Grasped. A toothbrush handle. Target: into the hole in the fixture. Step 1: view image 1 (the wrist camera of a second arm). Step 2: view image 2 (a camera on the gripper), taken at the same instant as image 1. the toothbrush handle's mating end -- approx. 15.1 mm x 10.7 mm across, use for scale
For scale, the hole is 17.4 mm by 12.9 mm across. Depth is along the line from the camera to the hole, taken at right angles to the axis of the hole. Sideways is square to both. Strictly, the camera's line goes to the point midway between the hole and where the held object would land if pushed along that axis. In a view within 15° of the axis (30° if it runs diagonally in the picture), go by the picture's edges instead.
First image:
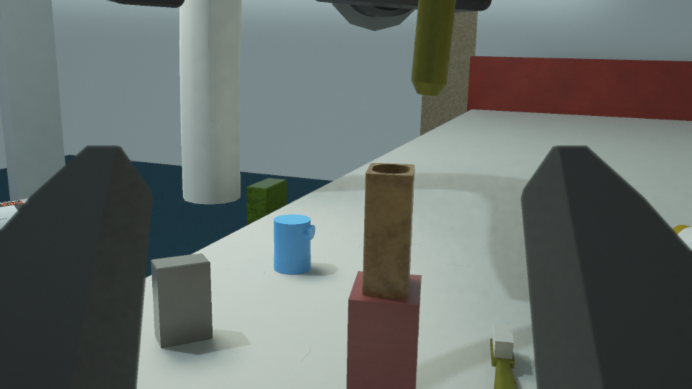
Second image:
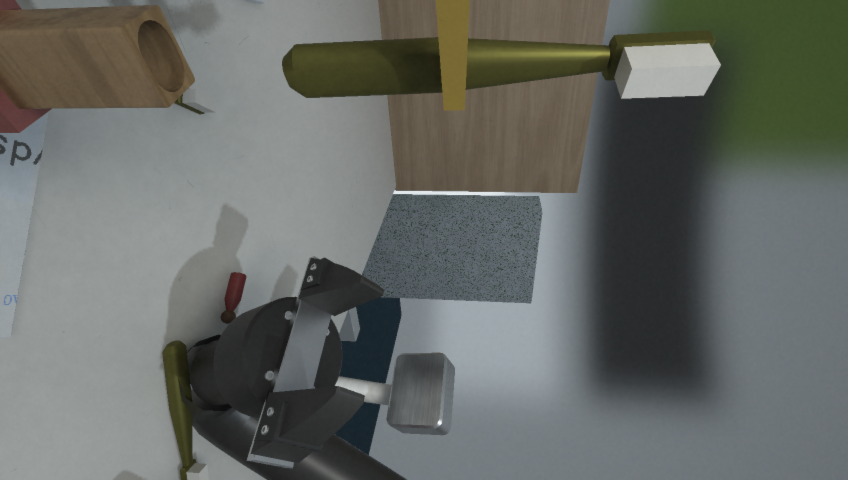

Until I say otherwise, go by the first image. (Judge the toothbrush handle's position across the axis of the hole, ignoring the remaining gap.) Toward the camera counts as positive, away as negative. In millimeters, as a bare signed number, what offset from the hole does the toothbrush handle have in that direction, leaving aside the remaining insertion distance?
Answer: 10.3

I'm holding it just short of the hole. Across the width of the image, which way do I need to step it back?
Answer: To the left.

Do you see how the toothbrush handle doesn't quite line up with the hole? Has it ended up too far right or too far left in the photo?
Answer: It's ended up too far right.

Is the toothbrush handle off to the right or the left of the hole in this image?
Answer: The right

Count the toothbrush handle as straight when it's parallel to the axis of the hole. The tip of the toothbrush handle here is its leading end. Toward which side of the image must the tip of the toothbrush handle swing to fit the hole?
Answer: Right

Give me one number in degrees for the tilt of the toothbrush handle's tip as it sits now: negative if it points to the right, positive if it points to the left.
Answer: +3°
